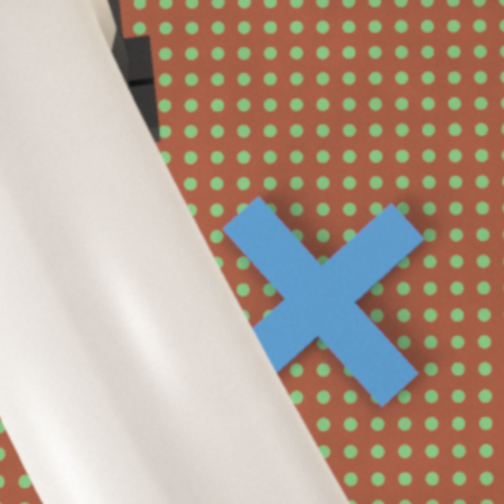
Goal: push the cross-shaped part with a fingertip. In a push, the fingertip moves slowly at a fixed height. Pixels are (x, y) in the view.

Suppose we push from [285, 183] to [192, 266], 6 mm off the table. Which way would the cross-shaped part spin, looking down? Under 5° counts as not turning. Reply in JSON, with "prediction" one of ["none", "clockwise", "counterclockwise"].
{"prediction": "counterclockwise"}
